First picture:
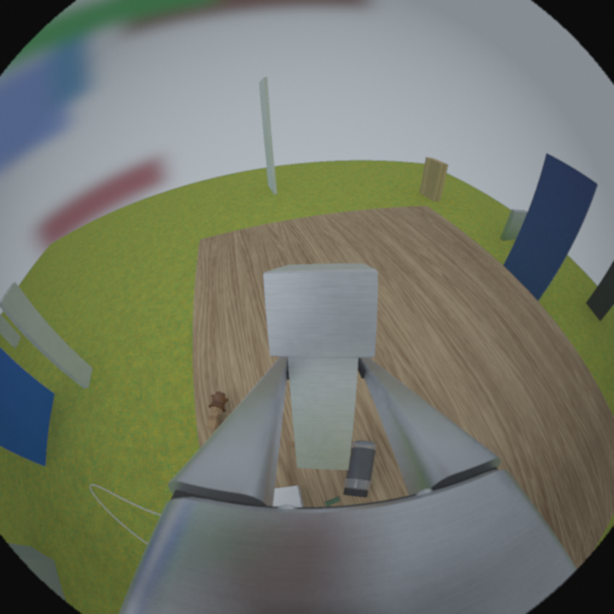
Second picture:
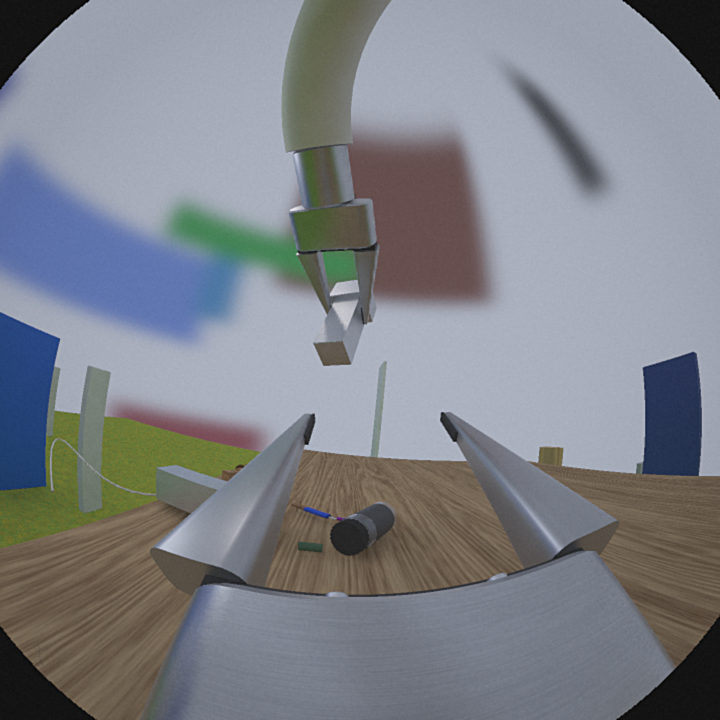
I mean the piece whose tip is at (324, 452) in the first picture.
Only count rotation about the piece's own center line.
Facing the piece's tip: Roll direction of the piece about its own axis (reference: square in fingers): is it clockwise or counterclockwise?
counterclockwise

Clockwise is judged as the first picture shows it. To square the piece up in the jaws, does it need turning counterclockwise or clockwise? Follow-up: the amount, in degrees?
8.0° counterclockwise
